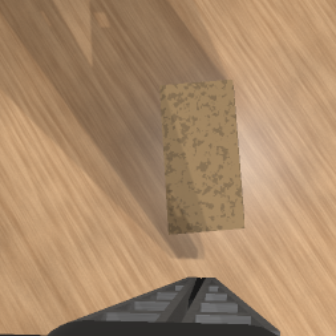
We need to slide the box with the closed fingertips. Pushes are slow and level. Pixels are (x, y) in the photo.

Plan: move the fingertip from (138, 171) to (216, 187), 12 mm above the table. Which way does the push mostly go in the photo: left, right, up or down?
right

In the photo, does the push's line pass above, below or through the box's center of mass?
Below it

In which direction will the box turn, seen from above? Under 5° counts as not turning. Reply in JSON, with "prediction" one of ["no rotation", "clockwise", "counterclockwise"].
{"prediction": "counterclockwise"}
